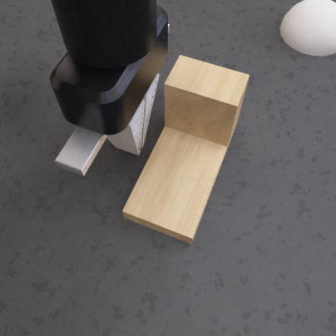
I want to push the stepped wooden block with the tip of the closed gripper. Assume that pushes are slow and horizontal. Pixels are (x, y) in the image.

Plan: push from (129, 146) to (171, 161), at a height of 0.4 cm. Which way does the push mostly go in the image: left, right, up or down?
right

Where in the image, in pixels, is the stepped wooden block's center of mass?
(194, 132)

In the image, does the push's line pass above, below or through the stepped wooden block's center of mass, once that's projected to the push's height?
Below it

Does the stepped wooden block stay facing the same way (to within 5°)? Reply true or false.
false
